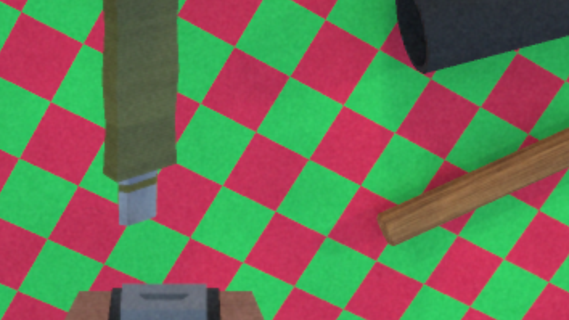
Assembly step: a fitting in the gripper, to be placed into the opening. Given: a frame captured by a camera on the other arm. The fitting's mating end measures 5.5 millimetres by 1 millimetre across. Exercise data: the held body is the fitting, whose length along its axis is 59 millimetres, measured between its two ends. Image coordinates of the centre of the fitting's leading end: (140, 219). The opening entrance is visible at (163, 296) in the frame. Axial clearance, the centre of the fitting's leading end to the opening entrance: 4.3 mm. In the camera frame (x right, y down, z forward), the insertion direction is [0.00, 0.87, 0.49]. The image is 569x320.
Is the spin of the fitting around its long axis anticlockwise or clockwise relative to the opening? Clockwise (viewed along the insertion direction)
anticlockwise
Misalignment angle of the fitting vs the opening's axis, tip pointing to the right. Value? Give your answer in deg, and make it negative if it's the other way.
-1
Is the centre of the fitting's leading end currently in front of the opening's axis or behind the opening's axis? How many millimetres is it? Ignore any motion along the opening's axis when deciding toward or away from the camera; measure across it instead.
behind, 9.8 mm
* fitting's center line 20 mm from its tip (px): (140, 61)
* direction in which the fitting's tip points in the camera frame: [-0.02, 0.89, 0.46]
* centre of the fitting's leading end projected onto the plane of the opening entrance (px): (140, 250)
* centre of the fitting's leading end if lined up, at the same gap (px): (163, 264)
